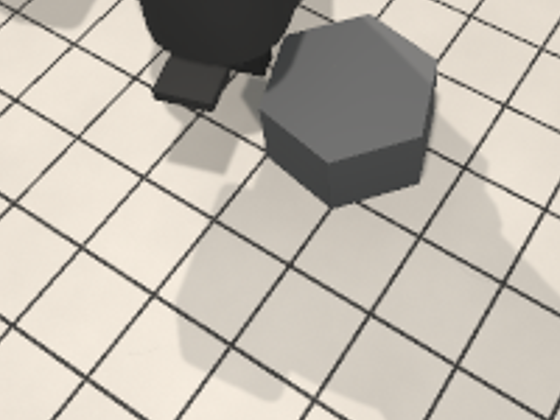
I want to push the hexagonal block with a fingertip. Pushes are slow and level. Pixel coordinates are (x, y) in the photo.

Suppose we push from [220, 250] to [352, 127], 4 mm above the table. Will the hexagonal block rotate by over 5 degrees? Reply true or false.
false
